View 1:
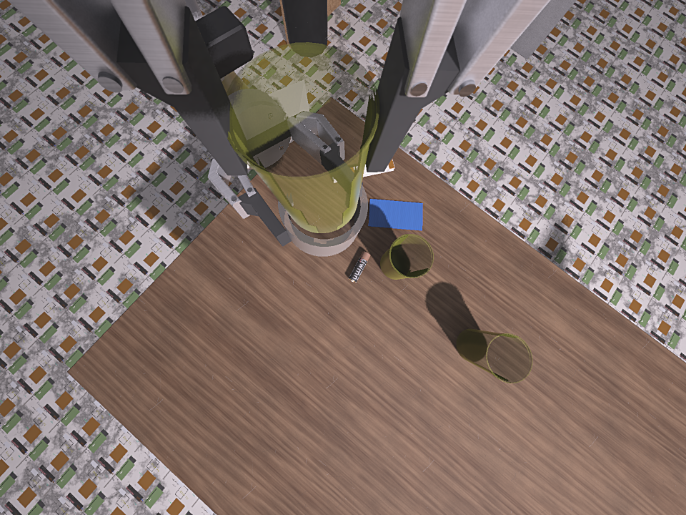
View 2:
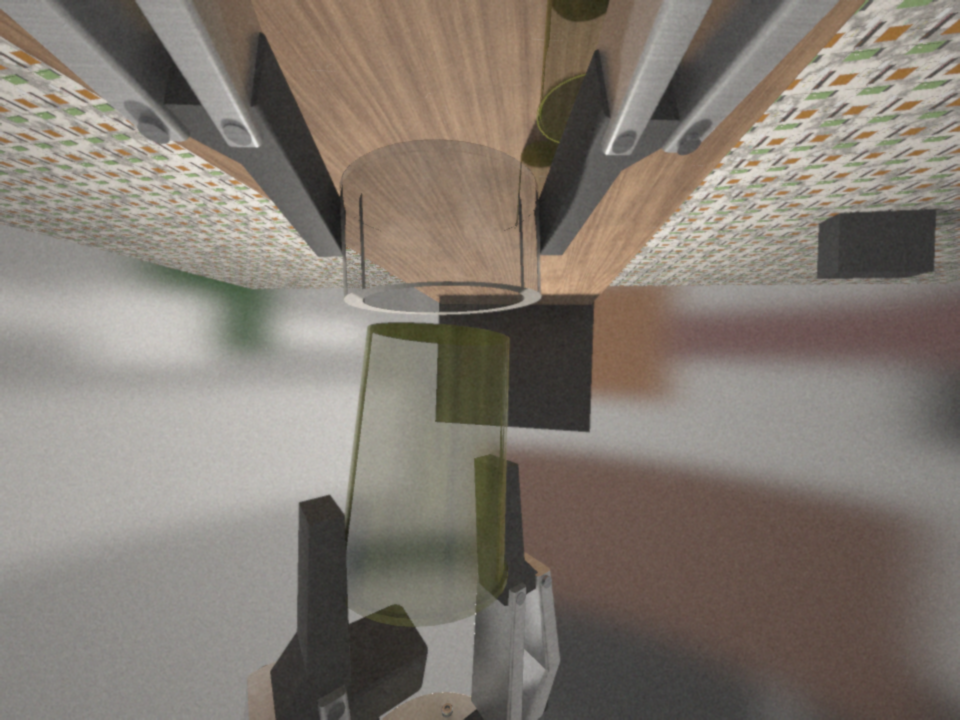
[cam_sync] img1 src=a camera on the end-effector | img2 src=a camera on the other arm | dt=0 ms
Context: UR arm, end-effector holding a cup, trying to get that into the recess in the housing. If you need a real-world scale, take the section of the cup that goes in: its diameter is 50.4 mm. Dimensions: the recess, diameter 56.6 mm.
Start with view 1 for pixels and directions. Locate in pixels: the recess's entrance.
(323, 203)
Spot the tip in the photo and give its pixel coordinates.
(322, 198)
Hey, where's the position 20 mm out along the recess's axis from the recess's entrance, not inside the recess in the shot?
(324, 190)
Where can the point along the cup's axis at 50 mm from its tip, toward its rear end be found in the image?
(312, 156)
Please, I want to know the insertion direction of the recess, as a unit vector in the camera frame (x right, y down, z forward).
[-0.10, 0.19, 0.98]
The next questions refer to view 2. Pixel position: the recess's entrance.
(445, 302)
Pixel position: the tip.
(439, 334)
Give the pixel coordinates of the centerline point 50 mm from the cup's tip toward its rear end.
(429, 474)
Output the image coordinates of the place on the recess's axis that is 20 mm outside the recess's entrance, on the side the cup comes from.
(447, 357)
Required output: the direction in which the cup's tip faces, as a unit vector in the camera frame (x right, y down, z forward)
[0.07, -1.00, 0.05]
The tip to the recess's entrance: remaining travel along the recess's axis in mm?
11 mm
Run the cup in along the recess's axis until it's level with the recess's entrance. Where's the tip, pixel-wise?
(438, 302)
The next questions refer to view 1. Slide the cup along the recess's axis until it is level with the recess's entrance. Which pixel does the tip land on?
(321, 205)
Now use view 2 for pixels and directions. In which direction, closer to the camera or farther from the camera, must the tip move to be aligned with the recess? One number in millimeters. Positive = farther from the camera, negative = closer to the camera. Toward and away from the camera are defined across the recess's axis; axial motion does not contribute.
-1
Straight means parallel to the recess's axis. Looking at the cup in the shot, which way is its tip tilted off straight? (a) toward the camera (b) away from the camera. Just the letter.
b
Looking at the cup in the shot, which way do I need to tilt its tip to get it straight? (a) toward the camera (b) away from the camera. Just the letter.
a
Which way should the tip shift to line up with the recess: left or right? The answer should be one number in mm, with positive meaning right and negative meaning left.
2
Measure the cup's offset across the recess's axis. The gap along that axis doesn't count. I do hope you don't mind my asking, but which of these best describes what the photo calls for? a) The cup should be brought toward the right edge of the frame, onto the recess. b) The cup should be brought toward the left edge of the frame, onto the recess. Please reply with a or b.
a
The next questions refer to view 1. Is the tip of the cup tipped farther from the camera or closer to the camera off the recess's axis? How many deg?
farther, 1°
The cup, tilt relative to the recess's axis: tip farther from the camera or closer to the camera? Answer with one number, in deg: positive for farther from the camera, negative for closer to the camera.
1
